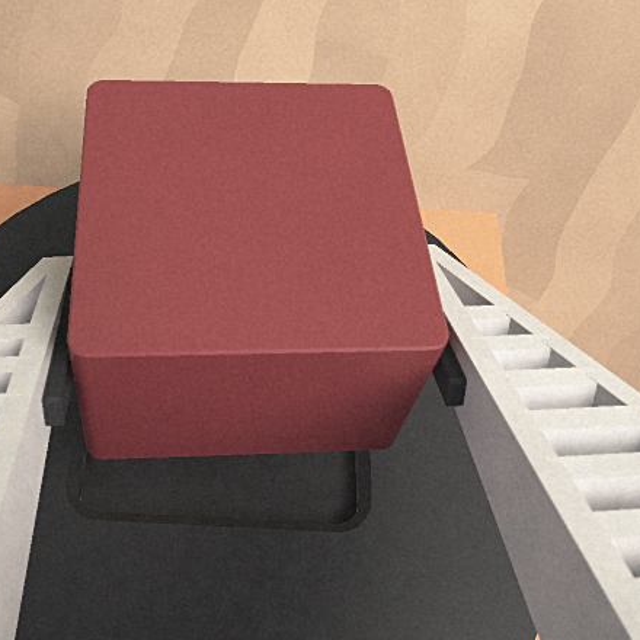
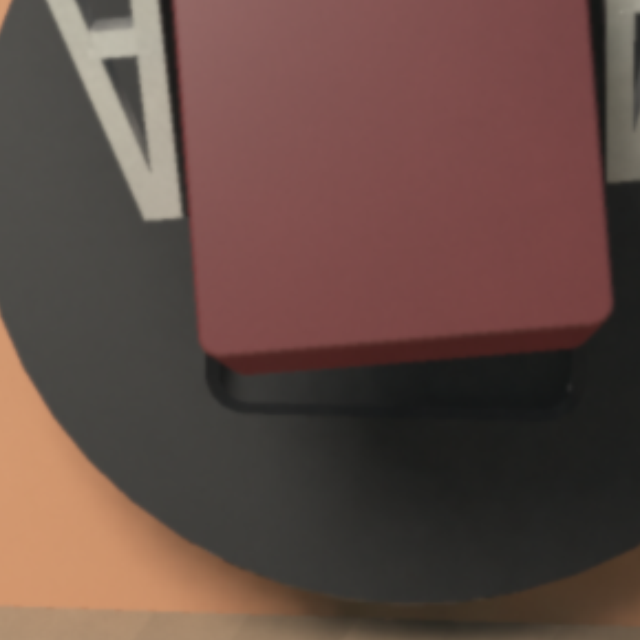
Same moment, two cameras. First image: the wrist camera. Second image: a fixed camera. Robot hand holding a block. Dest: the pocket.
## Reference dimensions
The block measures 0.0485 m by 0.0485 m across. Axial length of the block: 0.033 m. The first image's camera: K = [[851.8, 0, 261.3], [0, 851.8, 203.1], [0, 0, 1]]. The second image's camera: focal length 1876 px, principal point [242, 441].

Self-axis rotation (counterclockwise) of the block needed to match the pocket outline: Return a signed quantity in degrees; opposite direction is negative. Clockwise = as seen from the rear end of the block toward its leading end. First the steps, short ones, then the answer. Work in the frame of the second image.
Across its leading end, its midline runs from [215, 199] to [575, 166]
Matched to the pocket, that would run from [215, 181] to [576, 184]
So it's rolled about 6° counterclockwise
Answer: -6

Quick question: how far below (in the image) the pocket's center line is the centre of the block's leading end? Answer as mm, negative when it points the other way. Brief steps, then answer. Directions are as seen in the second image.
Leading end at [394, 182], pocket at [398, 230]
Gap along the axis ≈ 27.4 mm
Pushed straight in, it lands at [390, 227]
Its miss has a component of 2.3 px toward the top of the picture
Scale that way ≈ 6.58 px/mm
Offset = 2.3 / 6.58 = 0.3 mm
Answer: -0.3

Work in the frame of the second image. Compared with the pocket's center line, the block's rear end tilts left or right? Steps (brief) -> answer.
Leading end at [394, 182]
30 mm back along its center line: [389, 140]
If it were straight, that would be at [399, 121]
The difference has a component of 10.5 px left
At about 8.43 px/mm, that's 10.5 / 8.43 = 1.2 mm
Its rear end leans asin(1.2 / 30) = 2° that way, so its leading end points right
Answer: Left

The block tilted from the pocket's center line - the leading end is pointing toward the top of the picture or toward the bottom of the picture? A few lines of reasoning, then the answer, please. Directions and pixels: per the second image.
Leading end at [394, 182]
30 mm back along its center line: [389, 140]
If it were straight, that would be at [399, 121]
The difference has a component of 19.1 px toward the bottom of the picture
At about 8.21 px/mm, that's 19.1 / 8.21 = 2.3 mm
Its rear end leans asin(2.3 / 30) = 4° that way, so its leading end points toward the top of the picture
Answer: Up

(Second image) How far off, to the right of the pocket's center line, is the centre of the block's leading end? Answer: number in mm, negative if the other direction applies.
-1.2

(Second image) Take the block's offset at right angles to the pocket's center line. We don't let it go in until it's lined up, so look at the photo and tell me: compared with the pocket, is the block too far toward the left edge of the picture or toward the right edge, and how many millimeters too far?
Toward the left edge, 1.2 mm
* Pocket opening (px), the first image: [226, 378]
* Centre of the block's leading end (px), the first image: [236, 319]
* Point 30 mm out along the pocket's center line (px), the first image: [229, 310]
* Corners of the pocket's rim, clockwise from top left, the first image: [112, 257], [354, 271], [361, 522], [73, 507]
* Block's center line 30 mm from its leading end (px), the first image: [250, 212]
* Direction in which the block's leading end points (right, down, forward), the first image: [-0.09, 0.62, 0.78]
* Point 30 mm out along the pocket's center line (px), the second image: [403, 180]
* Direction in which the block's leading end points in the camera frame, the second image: [0.10, 0.03, 0.99]
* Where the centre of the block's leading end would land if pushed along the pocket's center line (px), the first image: [232, 380]

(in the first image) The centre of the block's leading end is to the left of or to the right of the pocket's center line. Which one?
Right
